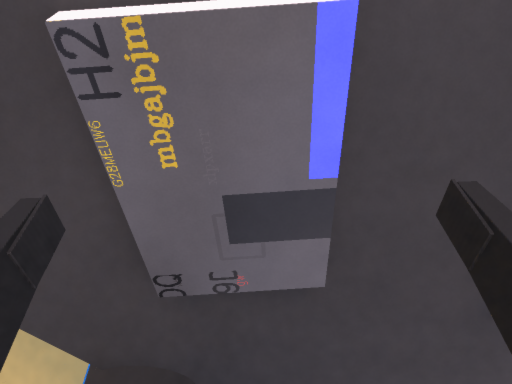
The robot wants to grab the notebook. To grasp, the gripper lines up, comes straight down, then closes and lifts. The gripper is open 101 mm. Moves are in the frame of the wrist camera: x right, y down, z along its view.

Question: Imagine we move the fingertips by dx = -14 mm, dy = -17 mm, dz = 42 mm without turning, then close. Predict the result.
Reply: It's held firmly, and lifts cleanly.
